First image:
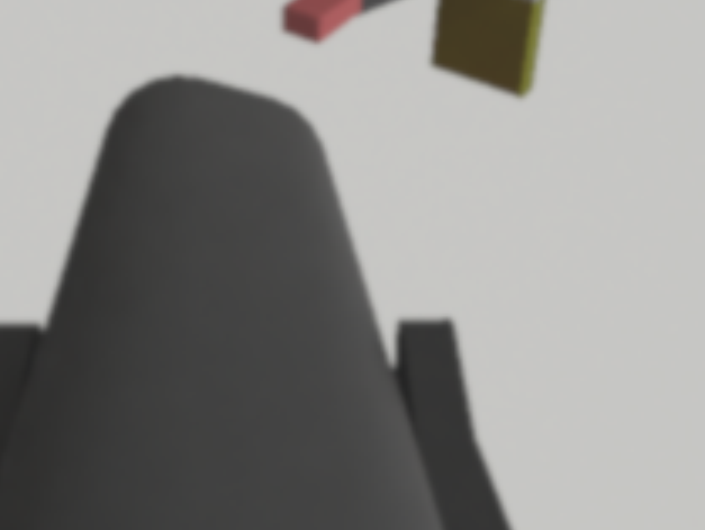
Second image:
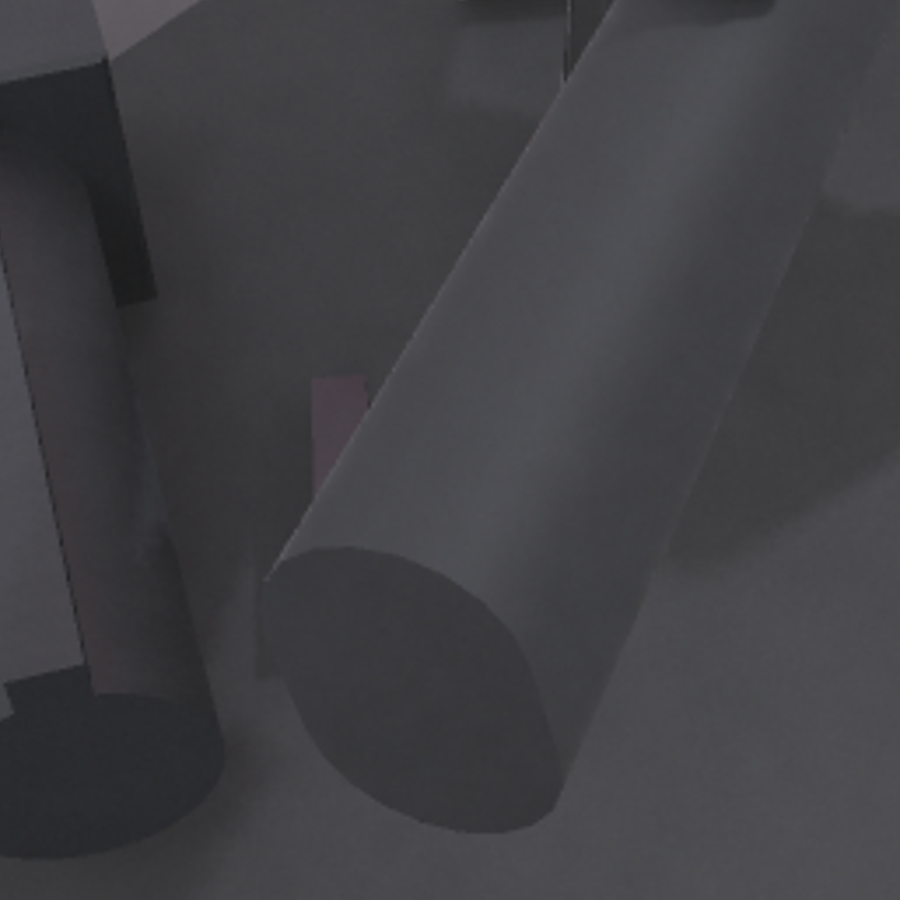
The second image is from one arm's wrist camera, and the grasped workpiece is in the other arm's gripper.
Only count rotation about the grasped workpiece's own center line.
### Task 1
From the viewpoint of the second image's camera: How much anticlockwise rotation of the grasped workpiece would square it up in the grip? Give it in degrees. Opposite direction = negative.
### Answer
-17
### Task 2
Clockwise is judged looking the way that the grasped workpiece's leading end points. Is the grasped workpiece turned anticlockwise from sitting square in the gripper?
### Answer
No
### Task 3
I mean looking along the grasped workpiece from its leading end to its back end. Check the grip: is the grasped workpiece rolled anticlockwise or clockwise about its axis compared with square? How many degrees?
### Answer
17° anticlockwise
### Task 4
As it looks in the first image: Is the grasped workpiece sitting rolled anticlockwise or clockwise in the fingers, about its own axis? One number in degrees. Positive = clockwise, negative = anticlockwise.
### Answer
17
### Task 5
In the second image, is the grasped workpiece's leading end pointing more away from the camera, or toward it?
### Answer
Toward
